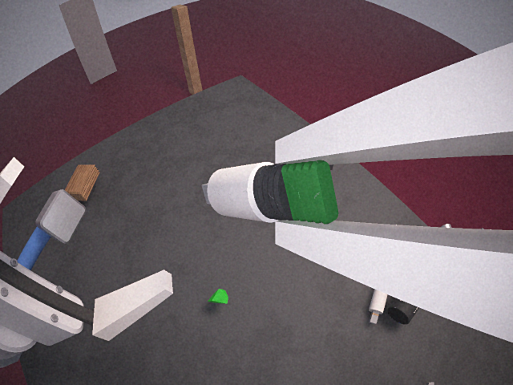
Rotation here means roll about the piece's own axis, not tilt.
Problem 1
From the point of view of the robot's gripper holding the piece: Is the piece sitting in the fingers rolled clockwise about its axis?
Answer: No
